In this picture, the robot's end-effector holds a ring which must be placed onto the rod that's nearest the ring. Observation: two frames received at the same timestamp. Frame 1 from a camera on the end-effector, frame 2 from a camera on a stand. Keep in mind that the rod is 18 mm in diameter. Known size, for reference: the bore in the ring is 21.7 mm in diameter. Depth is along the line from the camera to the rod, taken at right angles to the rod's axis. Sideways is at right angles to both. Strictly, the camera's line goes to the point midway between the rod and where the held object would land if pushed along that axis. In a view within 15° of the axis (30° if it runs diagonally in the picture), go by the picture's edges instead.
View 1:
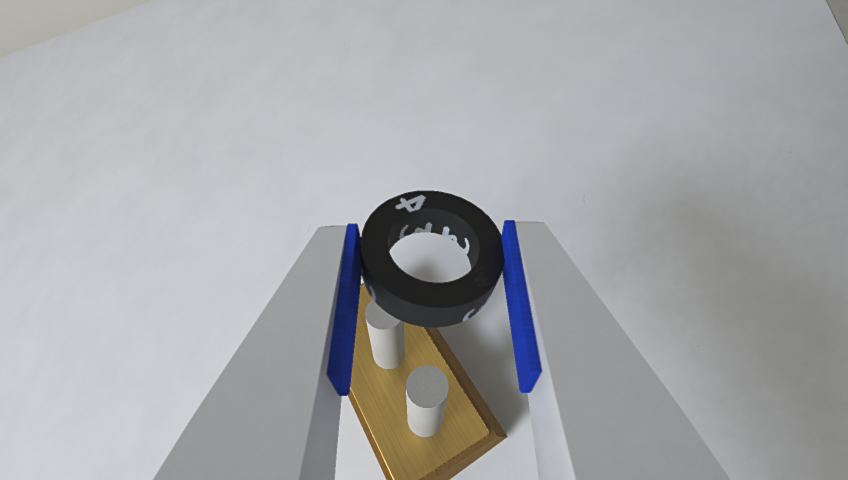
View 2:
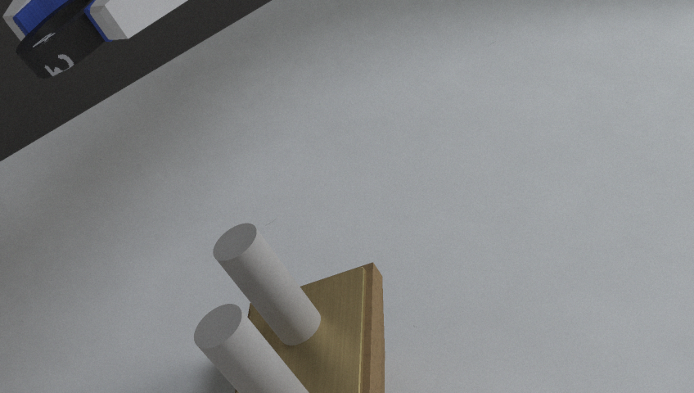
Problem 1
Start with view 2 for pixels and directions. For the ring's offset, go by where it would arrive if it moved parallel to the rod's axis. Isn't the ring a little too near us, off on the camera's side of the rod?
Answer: Yes
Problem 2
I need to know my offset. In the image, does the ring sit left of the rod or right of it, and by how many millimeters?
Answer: Right of it, 1 mm
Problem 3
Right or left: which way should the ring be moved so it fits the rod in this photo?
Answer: left
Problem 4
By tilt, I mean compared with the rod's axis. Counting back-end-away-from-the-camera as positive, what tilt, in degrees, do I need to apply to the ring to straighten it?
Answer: -5 degrees
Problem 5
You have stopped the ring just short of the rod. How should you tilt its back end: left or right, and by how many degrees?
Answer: Right, 2°
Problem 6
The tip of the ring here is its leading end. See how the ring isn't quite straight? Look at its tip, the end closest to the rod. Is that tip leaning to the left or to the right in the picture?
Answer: Right
